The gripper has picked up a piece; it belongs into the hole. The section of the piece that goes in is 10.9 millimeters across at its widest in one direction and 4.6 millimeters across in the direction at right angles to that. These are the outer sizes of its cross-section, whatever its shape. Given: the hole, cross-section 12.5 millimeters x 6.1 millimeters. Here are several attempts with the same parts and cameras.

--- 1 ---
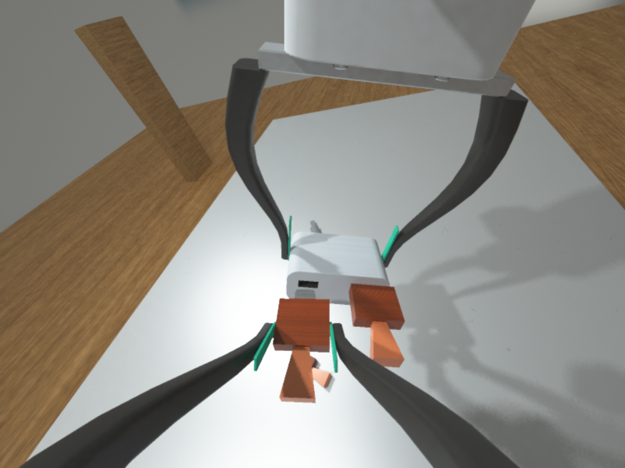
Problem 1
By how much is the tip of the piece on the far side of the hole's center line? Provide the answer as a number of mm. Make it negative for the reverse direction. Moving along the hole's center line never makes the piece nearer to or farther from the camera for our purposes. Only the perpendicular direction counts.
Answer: -7.2
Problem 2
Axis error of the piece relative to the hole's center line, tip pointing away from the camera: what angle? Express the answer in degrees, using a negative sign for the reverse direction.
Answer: -8
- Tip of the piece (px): [305, 291]
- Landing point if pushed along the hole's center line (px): [306, 276]

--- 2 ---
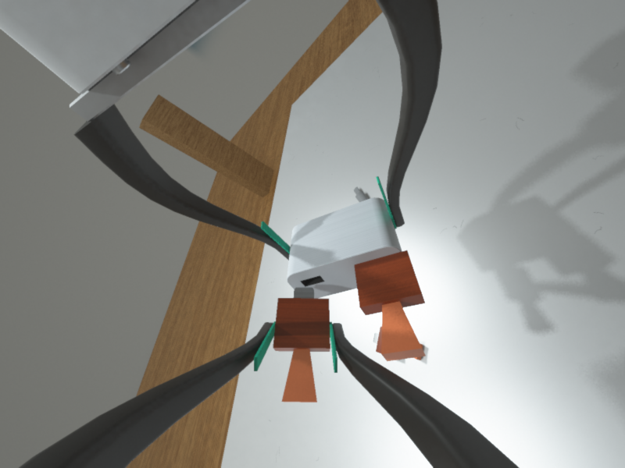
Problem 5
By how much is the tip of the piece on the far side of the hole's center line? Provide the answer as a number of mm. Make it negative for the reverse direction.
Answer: 1.7
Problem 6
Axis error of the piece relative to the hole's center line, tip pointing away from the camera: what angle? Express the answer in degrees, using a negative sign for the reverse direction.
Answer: -10
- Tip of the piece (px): [304, 288]
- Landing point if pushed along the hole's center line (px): [304, 282]

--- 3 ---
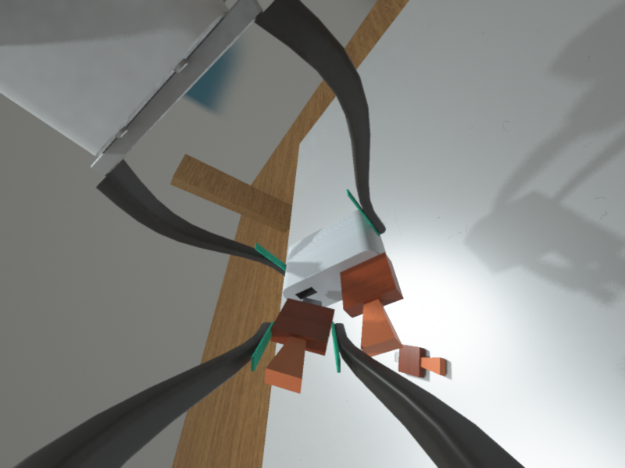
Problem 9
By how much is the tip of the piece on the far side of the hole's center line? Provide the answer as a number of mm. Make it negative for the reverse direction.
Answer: 0.6
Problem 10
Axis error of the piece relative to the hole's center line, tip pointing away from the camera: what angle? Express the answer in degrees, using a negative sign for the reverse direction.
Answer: 16
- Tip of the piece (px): [313, 302]
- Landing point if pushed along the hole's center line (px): [313, 294]

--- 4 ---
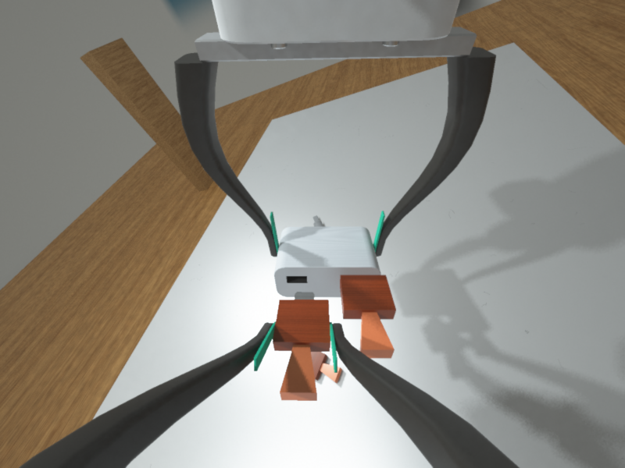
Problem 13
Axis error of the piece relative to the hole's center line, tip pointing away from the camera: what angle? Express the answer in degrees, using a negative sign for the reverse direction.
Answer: 1
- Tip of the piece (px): [304, 294]
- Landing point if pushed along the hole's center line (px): [305, 279]

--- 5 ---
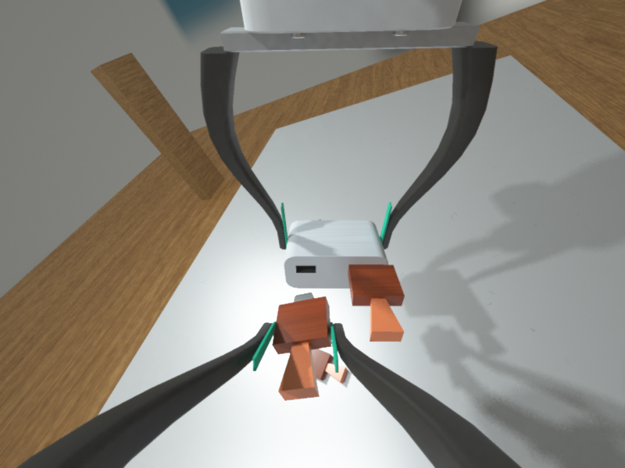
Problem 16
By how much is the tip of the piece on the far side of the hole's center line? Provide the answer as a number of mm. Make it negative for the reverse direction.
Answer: 4.6
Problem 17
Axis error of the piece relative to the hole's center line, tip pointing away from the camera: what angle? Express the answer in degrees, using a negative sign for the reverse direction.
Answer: 3
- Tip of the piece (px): [304, 295]
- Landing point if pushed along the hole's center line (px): [305, 274]

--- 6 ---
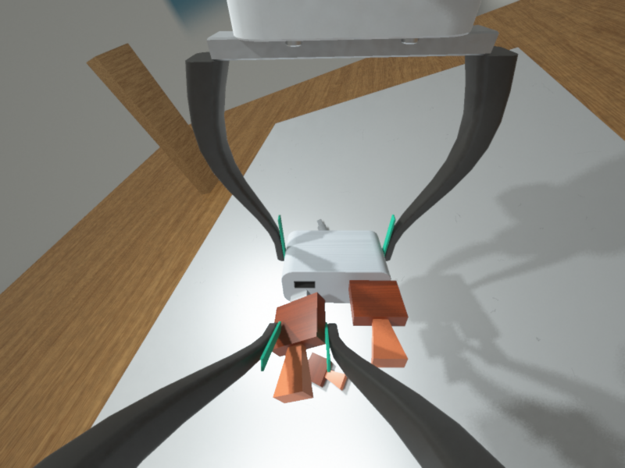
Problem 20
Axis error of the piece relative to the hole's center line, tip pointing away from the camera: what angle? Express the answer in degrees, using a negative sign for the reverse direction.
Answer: -2
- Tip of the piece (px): [301, 293]
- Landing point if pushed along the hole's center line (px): [301, 284]

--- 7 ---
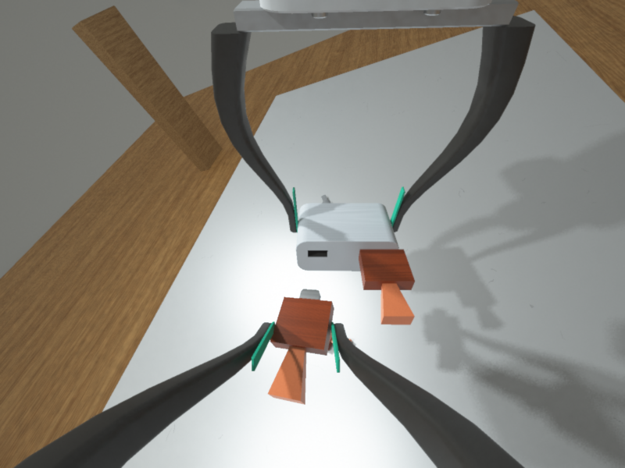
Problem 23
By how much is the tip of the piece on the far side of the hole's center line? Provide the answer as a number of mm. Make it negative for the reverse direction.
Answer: 2.3
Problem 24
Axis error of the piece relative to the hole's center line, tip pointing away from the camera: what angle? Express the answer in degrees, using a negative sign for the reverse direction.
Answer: -6
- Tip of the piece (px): [311, 290]
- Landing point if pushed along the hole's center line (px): [312, 256]

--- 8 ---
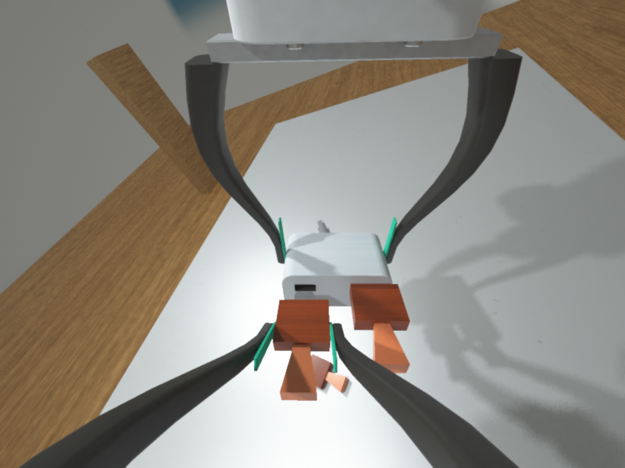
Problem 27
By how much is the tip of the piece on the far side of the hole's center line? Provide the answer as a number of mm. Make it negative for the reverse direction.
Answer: 0.0
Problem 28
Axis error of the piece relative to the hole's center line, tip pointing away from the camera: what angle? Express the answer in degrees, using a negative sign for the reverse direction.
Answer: 0
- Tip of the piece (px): [304, 294]
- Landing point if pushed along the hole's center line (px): [305, 287]
